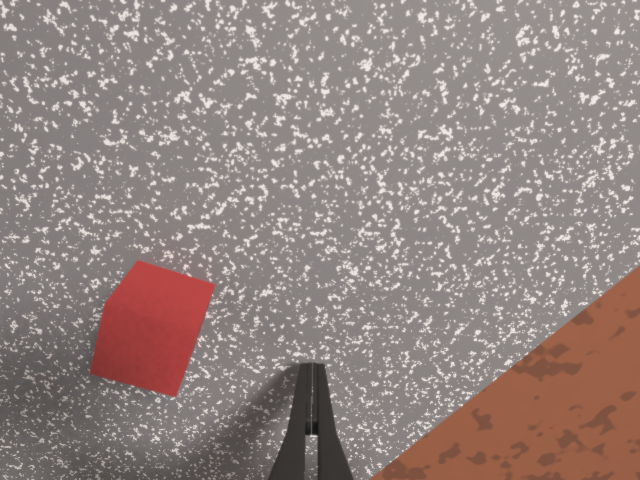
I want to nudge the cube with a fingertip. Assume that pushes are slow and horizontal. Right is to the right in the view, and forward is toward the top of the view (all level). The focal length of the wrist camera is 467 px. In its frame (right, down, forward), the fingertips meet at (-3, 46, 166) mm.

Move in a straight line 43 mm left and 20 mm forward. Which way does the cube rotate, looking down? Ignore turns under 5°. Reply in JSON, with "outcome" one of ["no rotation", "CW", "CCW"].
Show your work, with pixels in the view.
The push goes from (312, 369) to (184, 322).
In the view, it goes mostly left.
The center of mass is at (156, 326). Projected to the push's height, it's at (162, 315).
The push's line passes through the center of mass.
Pushing left, through the center of mass, slides it with almost no turn.
Answer: {"outcome": "no rotation"}

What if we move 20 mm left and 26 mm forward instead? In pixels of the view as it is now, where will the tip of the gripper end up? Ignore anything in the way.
(250, 307)

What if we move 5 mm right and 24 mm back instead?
(327, 419)

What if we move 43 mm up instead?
(311, 476)

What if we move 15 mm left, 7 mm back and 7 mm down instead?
(273, 370)
